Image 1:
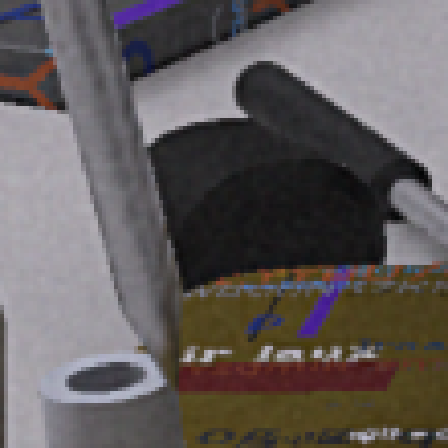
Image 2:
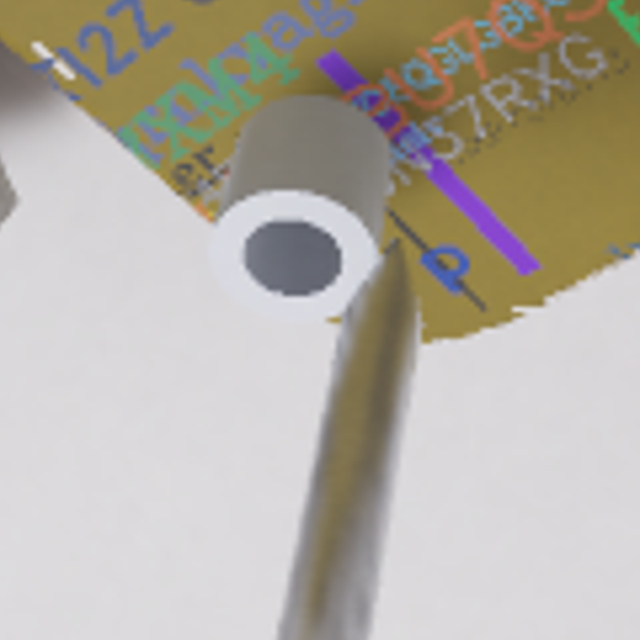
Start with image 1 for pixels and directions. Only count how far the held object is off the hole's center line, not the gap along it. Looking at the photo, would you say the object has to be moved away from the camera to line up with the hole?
Yes
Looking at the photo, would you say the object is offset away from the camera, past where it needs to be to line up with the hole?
No
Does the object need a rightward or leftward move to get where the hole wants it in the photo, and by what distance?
Leftward, 5 mm
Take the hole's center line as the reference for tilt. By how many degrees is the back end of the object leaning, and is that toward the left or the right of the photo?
6°, toward the left.
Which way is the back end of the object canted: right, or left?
It's canted left.
